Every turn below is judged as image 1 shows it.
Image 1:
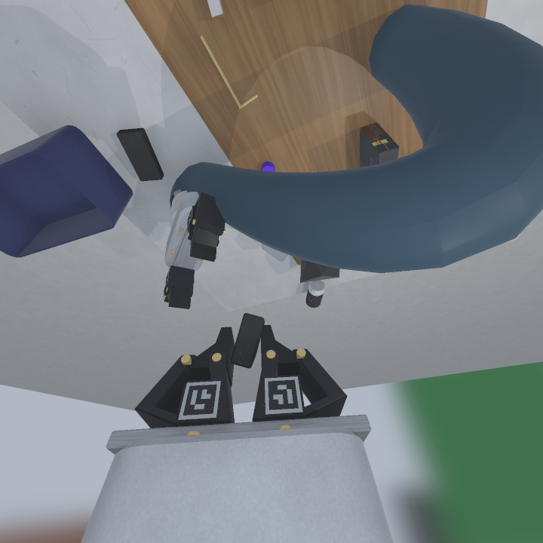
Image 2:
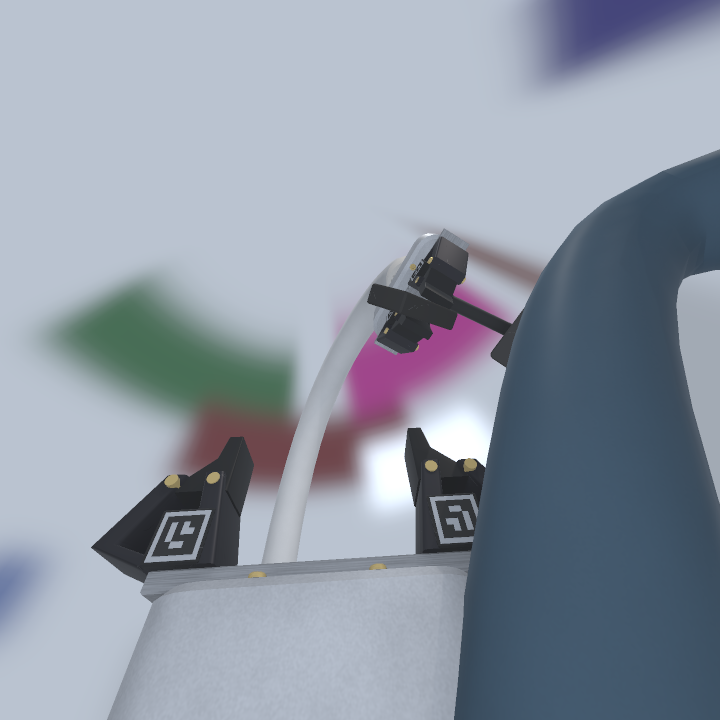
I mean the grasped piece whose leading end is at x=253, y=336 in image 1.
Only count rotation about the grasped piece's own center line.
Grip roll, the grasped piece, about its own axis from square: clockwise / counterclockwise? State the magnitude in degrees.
17.7° clockwise

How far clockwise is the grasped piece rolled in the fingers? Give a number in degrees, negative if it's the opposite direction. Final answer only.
17.7
